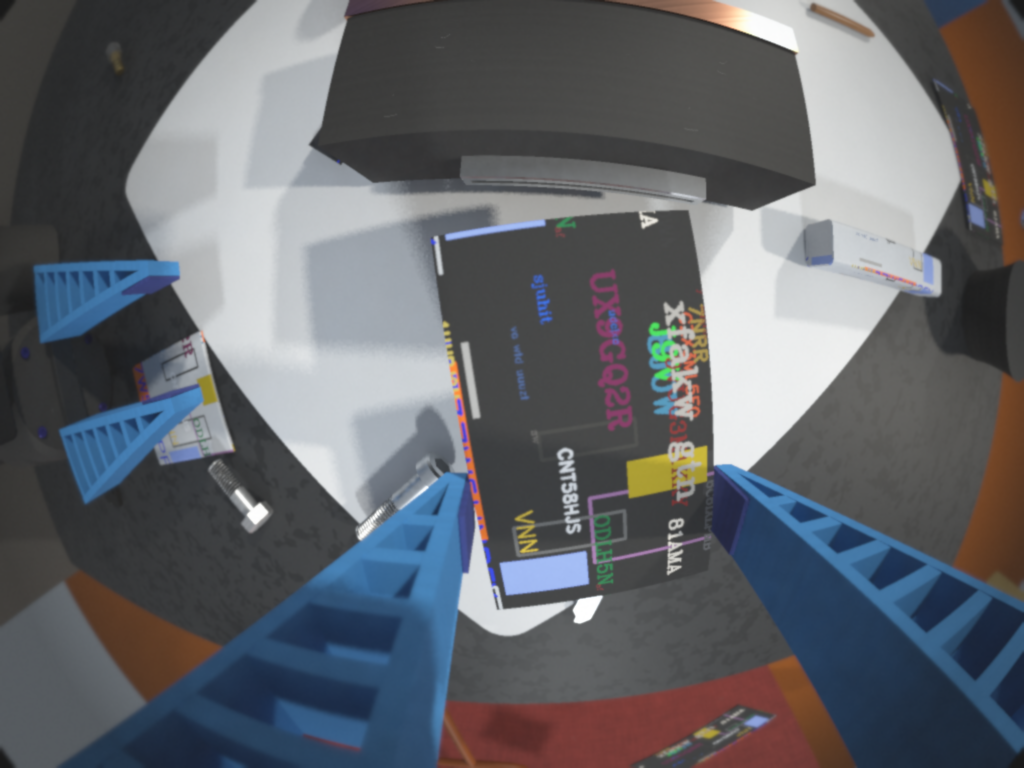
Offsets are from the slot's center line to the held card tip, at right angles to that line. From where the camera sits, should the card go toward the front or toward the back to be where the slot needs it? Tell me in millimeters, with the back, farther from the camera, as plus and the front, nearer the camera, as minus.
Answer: +14.8 mm
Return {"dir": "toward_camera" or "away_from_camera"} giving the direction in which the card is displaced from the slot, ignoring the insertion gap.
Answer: {"dir": "toward_camera"}
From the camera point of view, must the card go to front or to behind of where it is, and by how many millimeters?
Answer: To behind, 14.8 mm
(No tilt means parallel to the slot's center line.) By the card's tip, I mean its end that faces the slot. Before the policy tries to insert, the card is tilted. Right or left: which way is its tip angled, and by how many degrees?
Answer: Left, 12 degrees
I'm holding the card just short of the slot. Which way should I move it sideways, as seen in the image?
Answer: Right.
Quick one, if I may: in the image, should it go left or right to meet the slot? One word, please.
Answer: right
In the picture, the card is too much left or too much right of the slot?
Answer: Too much left
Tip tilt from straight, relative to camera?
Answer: 2° away from the camera.
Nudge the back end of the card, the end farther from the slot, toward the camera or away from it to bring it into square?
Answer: Away from it
